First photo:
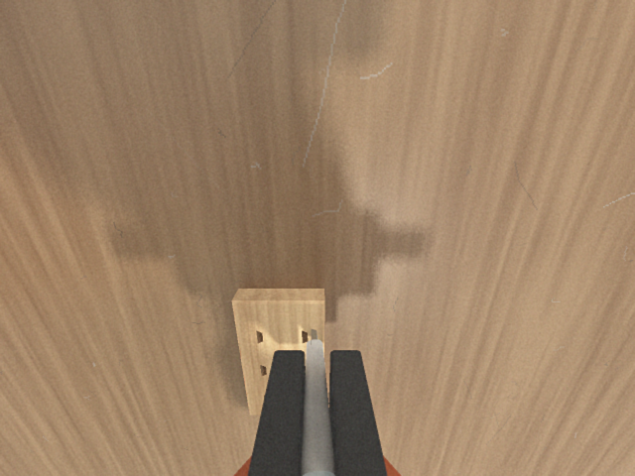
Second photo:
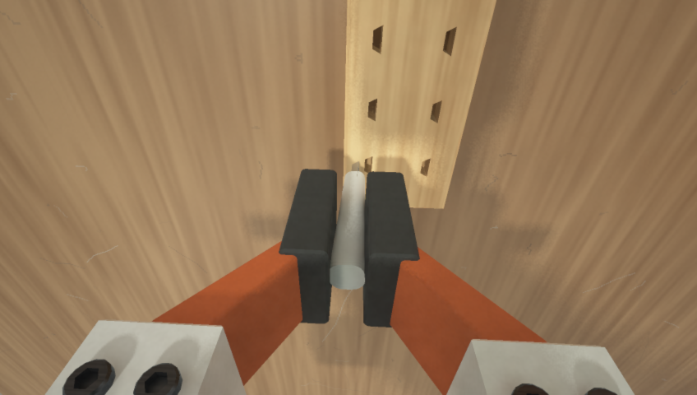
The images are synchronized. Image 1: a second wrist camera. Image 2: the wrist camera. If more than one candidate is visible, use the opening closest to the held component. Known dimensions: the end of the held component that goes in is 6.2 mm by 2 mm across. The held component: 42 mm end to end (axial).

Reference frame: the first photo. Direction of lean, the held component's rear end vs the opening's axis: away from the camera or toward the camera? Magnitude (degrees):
1° toward
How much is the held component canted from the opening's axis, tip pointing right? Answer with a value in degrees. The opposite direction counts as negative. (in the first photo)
-2
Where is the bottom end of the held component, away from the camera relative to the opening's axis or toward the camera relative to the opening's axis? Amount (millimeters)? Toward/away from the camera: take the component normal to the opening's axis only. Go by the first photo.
1.7 mm toward
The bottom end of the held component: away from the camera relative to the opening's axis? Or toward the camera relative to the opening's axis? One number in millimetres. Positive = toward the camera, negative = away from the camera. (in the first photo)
+1.7
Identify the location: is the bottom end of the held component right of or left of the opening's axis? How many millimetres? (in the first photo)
3.7 mm right
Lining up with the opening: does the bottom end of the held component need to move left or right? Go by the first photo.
Left
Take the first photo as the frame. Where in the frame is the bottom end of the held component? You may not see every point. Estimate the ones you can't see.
(314, 334)
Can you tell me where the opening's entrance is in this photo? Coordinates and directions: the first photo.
(304, 337)
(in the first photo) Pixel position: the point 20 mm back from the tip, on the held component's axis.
(315, 383)
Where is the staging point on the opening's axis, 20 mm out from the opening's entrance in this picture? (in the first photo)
(301, 387)
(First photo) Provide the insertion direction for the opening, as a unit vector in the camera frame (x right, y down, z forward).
[0.00, -0.35, 0.94]
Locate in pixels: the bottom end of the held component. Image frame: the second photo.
(355, 169)
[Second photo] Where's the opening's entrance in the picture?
(368, 165)
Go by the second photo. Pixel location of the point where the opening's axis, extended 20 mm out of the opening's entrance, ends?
(369, 204)
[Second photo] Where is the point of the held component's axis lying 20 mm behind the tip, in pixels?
(352, 210)
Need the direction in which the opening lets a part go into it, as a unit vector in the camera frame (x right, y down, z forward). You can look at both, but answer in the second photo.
[0.05, -0.59, 0.81]
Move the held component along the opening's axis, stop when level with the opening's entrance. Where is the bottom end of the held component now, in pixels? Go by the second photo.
(355, 169)
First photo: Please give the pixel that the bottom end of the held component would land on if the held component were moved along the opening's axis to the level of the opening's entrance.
(314, 334)
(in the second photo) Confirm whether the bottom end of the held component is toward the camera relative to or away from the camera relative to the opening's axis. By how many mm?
1.3 mm away
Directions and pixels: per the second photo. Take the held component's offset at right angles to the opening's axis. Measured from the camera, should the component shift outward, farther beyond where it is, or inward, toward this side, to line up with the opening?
Inward
